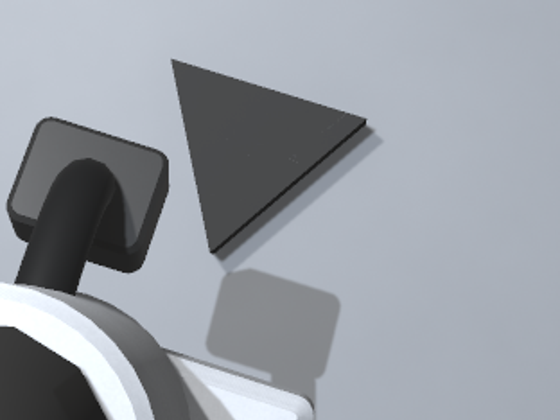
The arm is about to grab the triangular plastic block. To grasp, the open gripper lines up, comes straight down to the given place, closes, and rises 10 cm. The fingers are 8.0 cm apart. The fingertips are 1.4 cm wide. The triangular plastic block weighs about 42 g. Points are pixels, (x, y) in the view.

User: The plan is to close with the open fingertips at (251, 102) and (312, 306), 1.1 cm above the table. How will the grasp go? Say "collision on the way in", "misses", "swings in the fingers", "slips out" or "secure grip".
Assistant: collision on the way in
